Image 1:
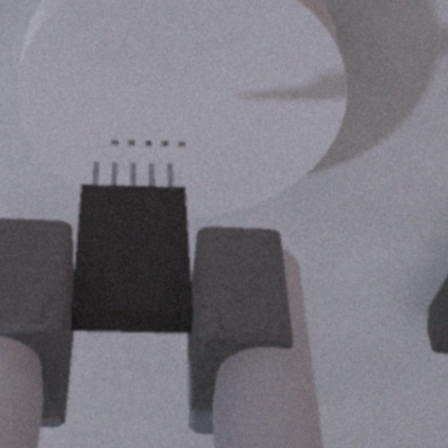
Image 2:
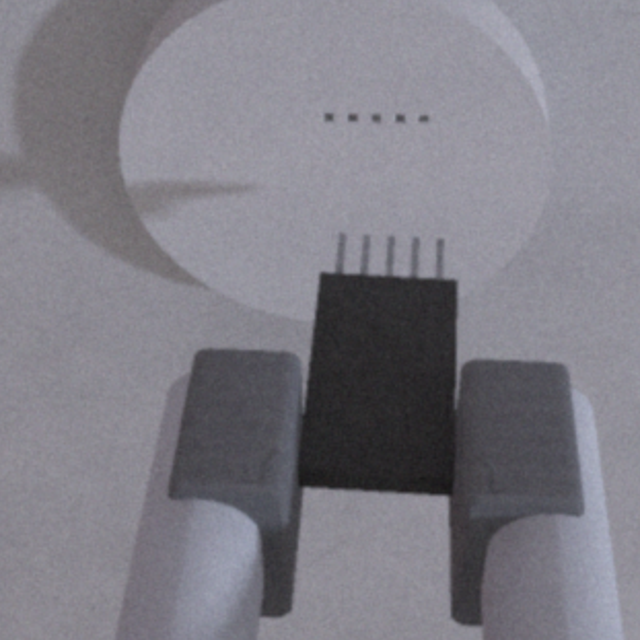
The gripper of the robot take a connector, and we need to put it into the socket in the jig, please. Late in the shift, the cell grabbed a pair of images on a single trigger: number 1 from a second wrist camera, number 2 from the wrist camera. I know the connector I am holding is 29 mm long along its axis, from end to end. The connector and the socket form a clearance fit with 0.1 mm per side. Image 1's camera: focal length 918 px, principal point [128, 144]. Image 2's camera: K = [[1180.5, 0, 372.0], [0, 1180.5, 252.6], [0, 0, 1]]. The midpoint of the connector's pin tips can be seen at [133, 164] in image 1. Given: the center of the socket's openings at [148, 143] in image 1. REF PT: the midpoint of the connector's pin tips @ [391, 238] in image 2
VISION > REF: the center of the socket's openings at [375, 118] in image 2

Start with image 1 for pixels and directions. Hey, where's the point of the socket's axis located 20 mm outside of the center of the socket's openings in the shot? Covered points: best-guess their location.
[146, 243]
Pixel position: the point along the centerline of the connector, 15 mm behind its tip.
[132, 238]
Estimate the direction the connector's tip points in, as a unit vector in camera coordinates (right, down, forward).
[0.01, -0.60, 0.80]
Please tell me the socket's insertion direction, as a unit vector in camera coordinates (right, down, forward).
[0.03, -0.68, 0.73]
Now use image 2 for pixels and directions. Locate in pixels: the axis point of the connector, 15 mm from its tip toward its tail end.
[383, 353]
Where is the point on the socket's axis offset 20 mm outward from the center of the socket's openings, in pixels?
[368, 242]
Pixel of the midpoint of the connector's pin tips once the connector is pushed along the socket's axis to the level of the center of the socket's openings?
[393, 169]
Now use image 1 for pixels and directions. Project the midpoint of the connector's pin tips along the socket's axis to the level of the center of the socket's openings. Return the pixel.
[135, 109]
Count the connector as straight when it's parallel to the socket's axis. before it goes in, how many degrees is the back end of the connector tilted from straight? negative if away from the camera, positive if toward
+6°
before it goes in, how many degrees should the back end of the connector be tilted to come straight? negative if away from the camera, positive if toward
-6°
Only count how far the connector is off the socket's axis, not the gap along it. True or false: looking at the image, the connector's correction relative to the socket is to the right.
True
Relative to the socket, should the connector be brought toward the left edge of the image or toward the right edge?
It should be brought toward the right edge.
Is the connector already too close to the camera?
Yes
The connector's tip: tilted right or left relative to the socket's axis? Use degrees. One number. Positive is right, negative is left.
-1
